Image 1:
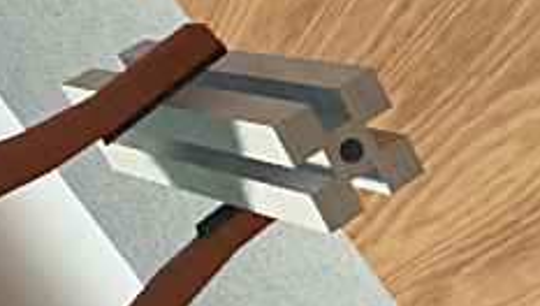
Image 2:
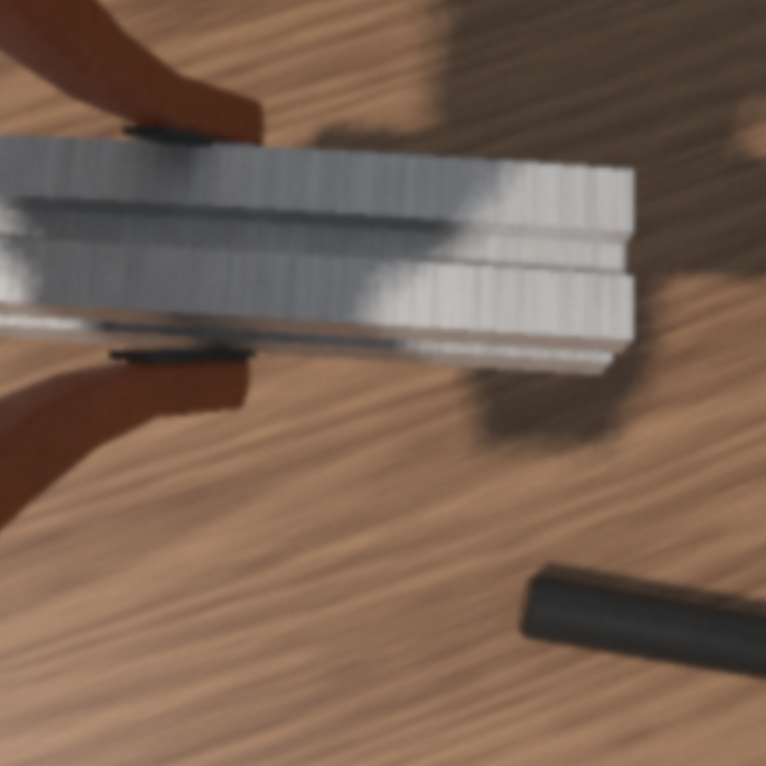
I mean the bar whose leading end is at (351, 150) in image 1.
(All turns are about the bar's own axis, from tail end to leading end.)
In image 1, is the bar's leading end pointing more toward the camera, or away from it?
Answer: Toward
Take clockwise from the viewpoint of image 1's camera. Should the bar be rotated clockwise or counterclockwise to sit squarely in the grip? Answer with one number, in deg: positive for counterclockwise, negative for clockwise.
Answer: 14.0
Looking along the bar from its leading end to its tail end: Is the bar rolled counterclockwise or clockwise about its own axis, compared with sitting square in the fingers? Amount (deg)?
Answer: 14.0 deg clockwise
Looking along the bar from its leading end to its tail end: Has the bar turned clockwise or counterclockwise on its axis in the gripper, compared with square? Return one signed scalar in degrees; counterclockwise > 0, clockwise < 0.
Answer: -14.0
